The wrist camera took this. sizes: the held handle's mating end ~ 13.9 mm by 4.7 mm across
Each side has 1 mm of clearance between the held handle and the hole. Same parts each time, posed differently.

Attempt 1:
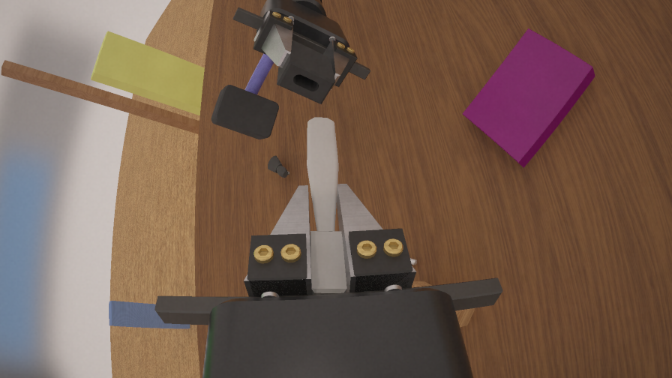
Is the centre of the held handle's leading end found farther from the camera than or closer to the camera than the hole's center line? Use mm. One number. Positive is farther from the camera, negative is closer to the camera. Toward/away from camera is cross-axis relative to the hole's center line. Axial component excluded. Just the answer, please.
8.4
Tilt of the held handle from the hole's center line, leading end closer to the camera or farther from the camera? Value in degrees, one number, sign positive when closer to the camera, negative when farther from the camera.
0
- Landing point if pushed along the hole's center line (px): (317, 94)
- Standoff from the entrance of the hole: 29.4 mm

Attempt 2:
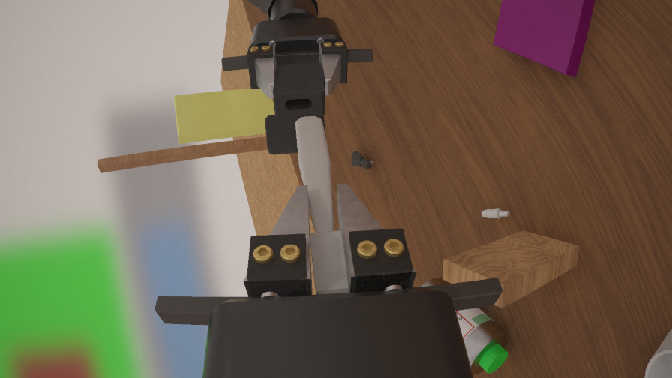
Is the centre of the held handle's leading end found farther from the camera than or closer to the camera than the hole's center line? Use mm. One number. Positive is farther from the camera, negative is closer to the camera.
-4.4
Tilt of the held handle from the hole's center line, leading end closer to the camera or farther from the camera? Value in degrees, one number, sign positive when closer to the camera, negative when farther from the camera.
0
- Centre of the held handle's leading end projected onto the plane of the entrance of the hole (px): (307, 97)
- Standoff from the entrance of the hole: 23.9 mm

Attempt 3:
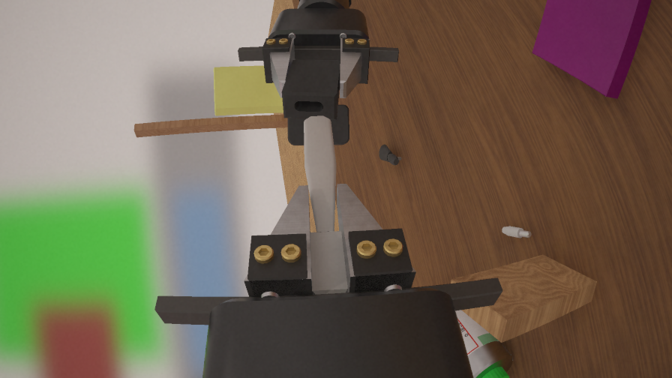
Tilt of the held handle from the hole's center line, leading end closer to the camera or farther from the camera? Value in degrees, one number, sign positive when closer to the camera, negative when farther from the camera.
-5
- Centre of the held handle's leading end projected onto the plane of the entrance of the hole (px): (318, 107)
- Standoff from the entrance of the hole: 10.2 mm

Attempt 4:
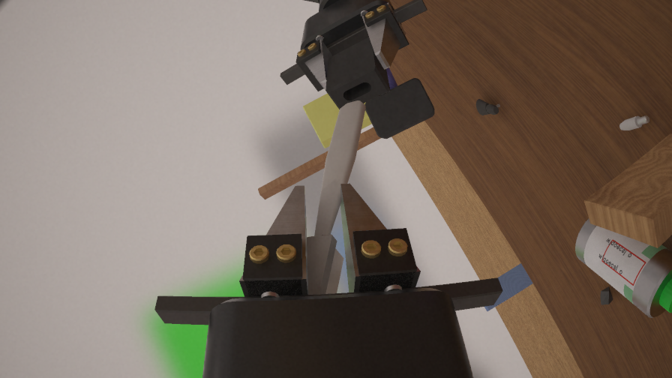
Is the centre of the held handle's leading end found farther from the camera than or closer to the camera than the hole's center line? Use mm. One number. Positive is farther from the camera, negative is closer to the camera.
1.1
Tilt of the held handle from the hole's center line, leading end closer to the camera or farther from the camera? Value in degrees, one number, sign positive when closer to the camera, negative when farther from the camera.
5
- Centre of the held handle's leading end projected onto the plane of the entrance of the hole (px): (353, 93)
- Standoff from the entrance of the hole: 10.1 mm

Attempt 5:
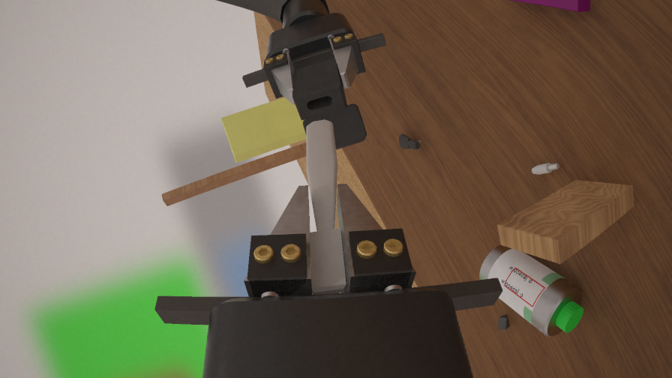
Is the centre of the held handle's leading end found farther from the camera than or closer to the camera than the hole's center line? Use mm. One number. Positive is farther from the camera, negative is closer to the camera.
-4.6
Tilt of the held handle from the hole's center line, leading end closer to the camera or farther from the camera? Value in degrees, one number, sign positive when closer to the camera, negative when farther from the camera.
-3
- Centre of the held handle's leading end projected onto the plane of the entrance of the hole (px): (317, 96)
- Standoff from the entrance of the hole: 29.5 mm
